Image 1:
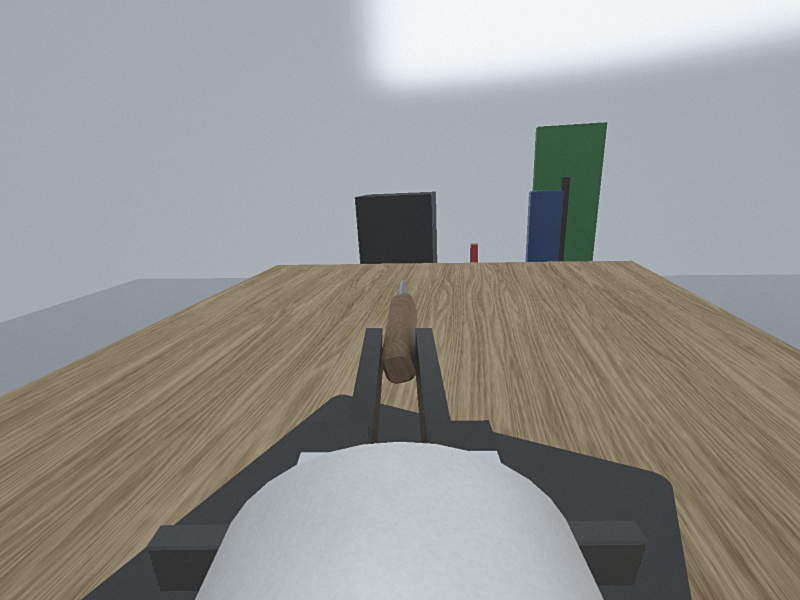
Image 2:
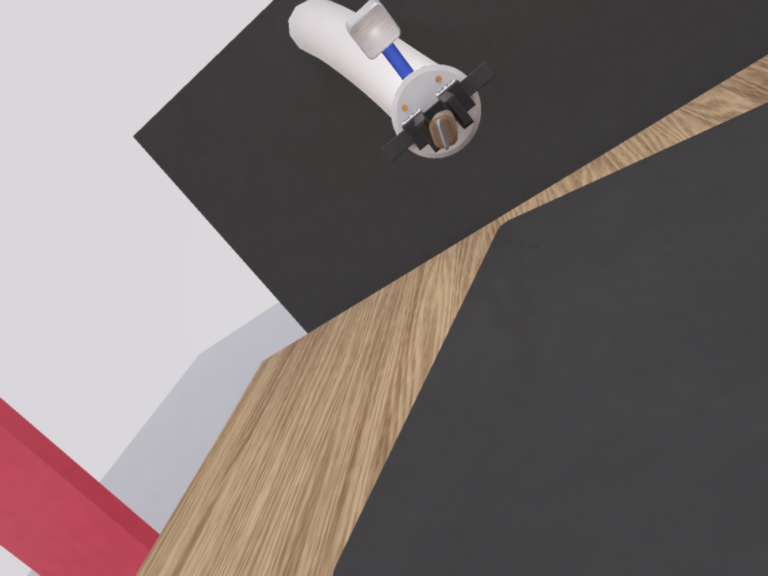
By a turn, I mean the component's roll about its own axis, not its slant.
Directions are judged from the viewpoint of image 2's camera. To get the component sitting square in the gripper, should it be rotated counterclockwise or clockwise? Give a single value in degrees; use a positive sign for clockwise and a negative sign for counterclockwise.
-19
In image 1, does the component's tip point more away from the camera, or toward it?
Away
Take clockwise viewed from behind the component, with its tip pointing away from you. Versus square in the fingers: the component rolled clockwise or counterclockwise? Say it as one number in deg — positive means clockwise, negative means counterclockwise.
-19
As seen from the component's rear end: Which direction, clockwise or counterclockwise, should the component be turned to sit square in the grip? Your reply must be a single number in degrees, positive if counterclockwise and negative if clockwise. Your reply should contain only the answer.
-19
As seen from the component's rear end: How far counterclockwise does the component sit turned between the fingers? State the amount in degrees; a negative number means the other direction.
19
